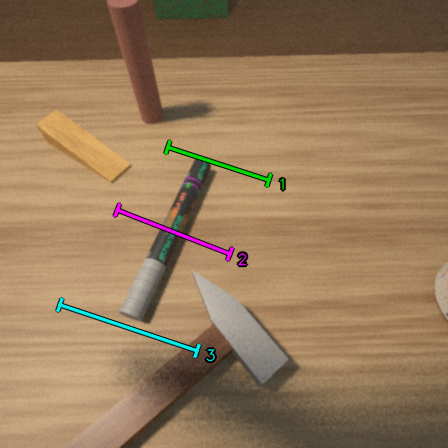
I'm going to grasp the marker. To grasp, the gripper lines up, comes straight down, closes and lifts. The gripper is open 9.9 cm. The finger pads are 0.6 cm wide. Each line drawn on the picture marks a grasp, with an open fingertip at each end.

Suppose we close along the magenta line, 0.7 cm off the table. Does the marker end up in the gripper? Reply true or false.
true

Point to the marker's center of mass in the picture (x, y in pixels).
(171, 230)
